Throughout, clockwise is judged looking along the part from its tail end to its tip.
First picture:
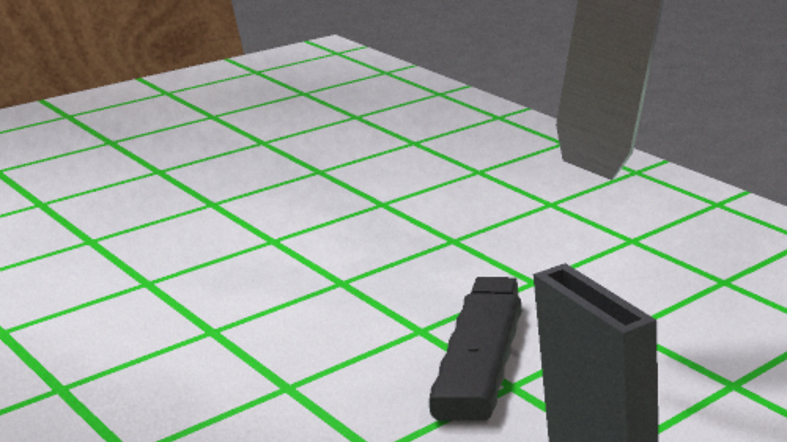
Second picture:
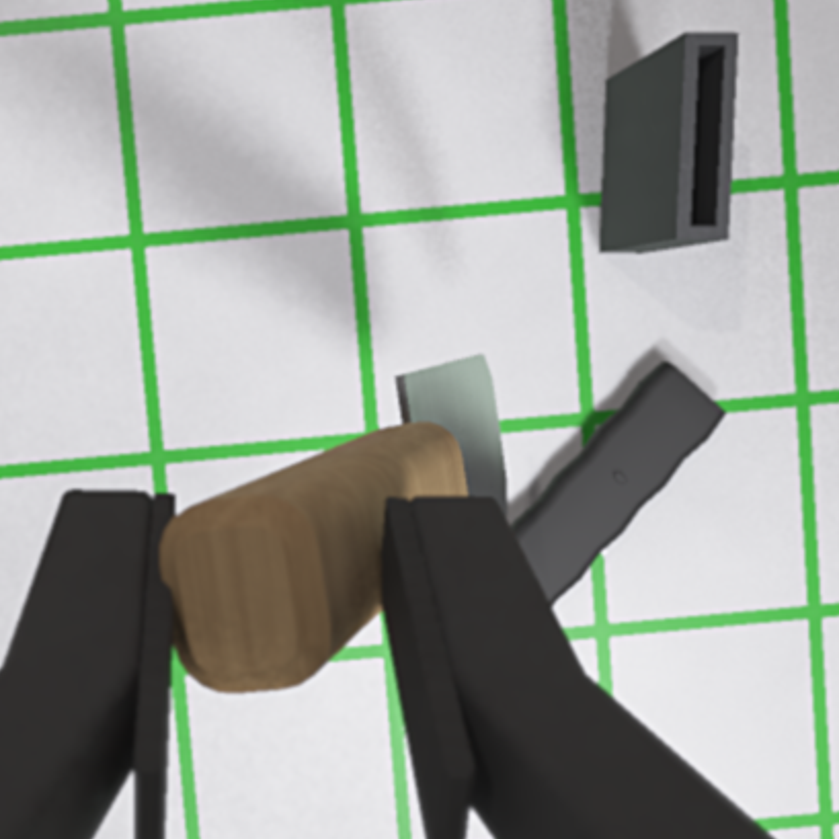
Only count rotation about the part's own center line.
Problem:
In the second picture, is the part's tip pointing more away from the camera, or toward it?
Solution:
Away
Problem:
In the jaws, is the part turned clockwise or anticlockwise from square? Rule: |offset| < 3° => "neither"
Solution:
Anticlockwise
